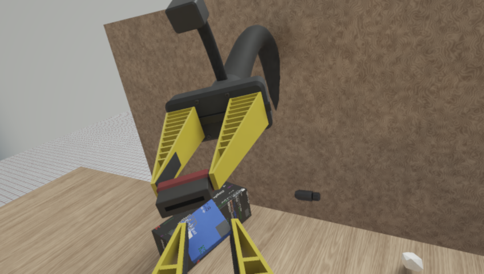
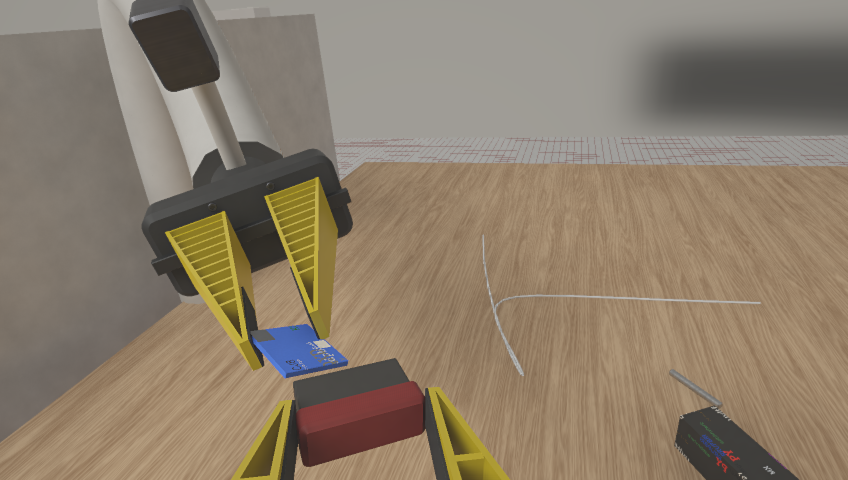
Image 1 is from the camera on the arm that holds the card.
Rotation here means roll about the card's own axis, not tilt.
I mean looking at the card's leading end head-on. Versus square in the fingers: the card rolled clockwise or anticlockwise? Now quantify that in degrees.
30 deg clockwise
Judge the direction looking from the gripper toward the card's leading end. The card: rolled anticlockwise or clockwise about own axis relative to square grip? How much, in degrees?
30 deg anticlockwise
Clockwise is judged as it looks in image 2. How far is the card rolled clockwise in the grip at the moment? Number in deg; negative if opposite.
30
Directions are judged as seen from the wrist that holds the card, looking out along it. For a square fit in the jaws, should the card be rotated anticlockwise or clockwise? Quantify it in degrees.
30 deg clockwise
